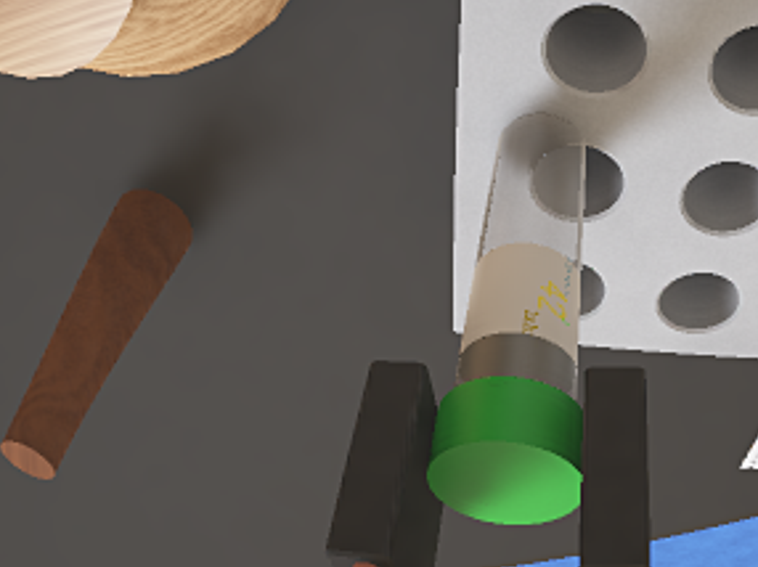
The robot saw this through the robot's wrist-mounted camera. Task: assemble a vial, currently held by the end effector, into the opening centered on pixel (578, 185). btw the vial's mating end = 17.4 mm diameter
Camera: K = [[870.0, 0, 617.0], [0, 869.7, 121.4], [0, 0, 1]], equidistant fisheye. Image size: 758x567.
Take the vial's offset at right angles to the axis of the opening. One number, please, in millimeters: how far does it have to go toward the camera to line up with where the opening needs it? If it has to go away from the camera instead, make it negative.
-9 mm
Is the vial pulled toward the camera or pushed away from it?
pulled
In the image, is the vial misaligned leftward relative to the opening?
Yes
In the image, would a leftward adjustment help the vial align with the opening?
No
